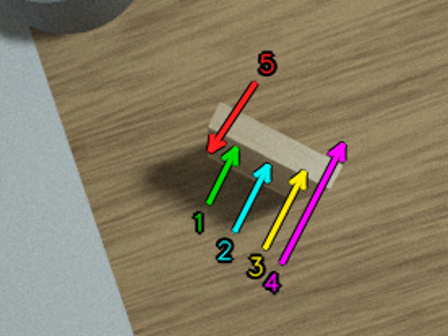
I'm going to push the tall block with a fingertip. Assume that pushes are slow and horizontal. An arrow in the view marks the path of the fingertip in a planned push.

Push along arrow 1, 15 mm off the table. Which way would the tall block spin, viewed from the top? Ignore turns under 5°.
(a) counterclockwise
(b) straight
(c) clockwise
c
